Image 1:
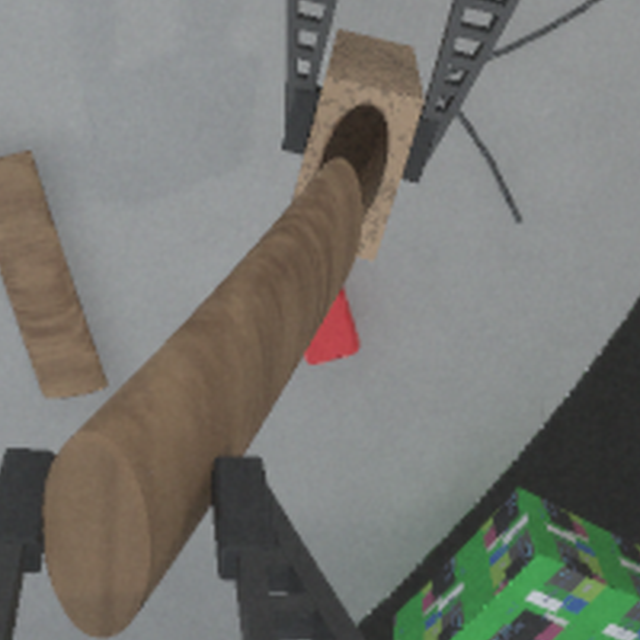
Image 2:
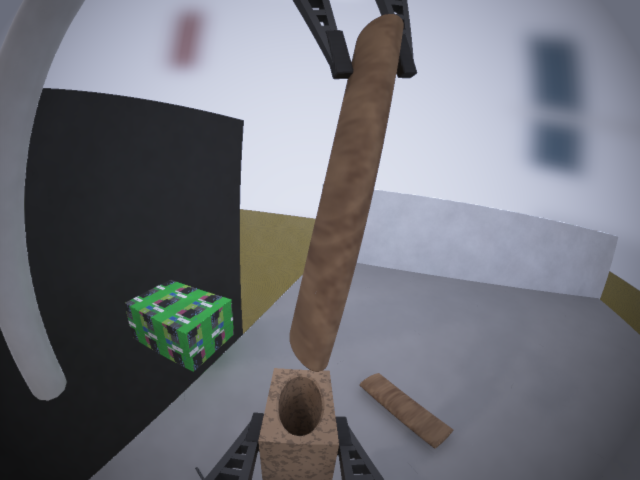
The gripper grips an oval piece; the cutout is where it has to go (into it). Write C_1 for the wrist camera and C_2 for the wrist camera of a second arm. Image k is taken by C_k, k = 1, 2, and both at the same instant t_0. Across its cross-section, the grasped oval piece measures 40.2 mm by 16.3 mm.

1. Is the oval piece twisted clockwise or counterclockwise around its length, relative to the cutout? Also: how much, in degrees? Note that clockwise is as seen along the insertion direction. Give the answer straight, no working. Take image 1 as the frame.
10° counterclockwise

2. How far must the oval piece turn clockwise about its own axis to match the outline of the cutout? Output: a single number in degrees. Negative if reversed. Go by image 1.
10

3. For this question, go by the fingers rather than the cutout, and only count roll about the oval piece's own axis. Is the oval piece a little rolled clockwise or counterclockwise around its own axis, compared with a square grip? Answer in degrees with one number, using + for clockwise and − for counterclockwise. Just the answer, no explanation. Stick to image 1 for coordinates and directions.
1

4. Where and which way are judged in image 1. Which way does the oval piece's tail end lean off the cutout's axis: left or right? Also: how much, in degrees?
10° left

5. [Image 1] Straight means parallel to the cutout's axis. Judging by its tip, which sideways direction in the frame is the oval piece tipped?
Right

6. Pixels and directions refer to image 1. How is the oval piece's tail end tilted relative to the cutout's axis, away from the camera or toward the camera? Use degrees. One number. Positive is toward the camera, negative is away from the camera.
3

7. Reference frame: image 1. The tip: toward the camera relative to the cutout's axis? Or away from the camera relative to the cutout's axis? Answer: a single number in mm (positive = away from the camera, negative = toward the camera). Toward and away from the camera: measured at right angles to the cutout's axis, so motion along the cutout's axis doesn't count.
7

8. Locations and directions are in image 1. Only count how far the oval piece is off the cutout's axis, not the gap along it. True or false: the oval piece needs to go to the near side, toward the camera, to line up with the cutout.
True
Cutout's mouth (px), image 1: (351, 171)
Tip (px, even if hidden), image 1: (333, 226)
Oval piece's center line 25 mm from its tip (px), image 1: (311, 258)
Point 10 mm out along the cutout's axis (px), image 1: (350, 183)
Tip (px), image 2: (307, 346)
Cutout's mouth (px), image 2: (300, 401)
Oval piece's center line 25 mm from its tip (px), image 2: (320, 294)
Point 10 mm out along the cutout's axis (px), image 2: (301, 384)
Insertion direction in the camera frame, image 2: [-0.05, 0.99, 0.10]
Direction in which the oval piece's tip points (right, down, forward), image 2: [-0.22, 0.97, 0.11]
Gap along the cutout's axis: 25 mm
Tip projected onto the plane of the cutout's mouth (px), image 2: (305, 391)
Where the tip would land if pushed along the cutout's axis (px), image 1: (338, 193)

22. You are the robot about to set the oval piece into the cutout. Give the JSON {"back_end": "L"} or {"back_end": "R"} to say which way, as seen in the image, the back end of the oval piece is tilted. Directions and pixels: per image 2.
{"back_end": "R"}

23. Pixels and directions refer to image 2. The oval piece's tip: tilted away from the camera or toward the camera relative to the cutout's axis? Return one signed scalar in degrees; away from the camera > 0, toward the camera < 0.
1
